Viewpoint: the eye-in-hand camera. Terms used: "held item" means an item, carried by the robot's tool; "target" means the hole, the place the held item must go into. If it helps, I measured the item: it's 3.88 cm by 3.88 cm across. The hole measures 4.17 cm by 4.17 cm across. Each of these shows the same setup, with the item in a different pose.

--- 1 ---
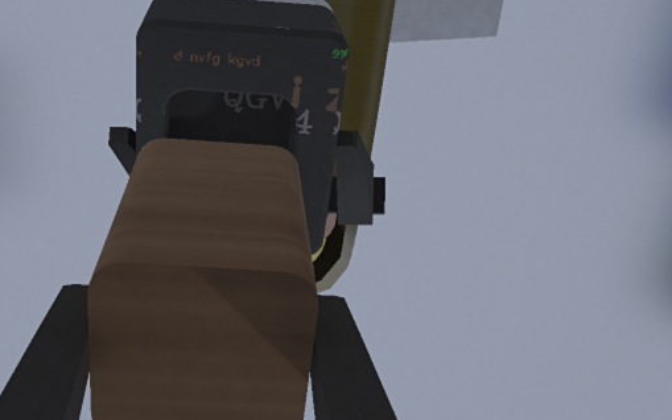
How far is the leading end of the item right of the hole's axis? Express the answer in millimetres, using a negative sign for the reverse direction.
-2.8
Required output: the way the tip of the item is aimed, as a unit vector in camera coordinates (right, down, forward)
[-0.01, -0.43, 0.90]
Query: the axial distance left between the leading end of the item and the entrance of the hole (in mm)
57.3 mm

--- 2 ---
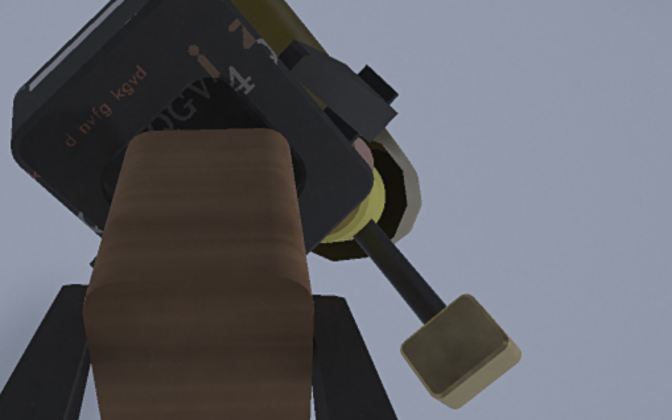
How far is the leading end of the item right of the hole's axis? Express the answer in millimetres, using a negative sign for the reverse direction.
-1.7
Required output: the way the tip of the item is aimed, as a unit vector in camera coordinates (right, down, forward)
[-0.03, -0.51, 0.86]
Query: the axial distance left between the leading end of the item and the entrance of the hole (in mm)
10.7 mm

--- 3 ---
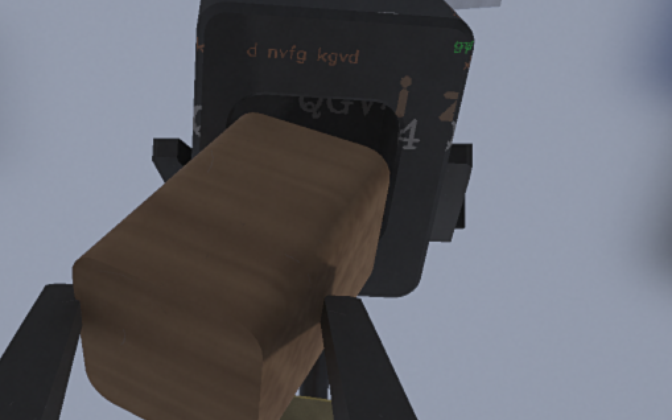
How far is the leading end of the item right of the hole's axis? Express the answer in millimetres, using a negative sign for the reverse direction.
-2.3
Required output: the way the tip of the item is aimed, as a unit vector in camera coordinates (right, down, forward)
[0.47, -0.52, 0.71]
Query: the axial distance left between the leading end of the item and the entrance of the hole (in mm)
11.7 mm

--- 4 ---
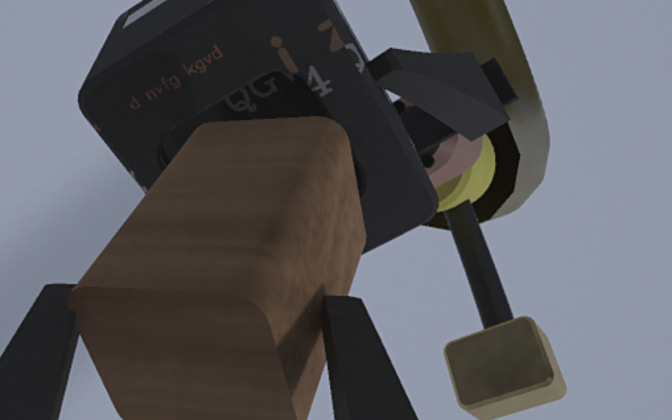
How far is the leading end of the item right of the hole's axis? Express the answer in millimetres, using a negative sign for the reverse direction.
3.6
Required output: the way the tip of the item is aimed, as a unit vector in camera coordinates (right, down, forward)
[0.31, -0.57, 0.76]
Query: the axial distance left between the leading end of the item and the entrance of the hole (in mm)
11.0 mm

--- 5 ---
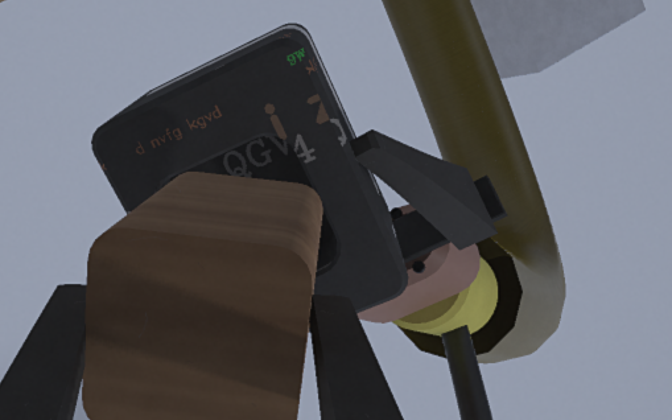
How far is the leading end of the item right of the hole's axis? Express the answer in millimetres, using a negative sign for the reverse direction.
0.2
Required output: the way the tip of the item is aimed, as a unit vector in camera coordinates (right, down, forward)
[0.11, -0.21, 0.97]
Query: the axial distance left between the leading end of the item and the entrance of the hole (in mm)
20.1 mm

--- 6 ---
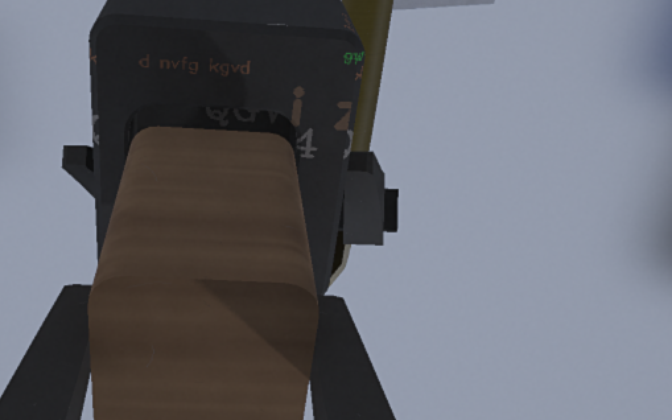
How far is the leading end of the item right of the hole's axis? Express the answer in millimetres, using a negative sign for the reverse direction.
0.0
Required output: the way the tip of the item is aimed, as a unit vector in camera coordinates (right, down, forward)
[-0.03, -0.51, 0.86]
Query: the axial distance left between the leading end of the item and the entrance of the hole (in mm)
8.7 mm

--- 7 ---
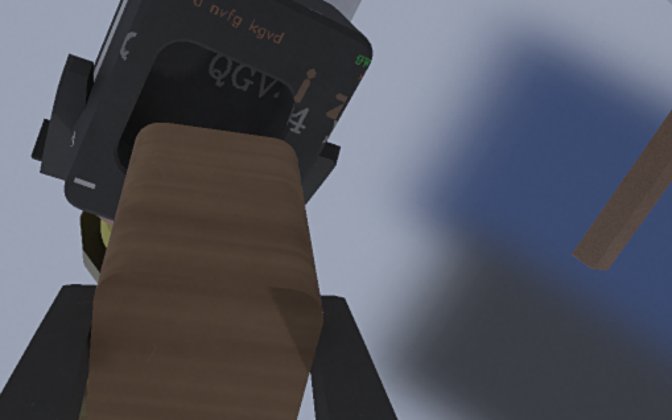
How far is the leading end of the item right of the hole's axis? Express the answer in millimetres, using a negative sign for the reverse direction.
-3.6
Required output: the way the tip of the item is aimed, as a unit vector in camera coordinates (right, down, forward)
[-0.03, -0.51, 0.86]
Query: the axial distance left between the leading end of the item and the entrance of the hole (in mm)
32.8 mm
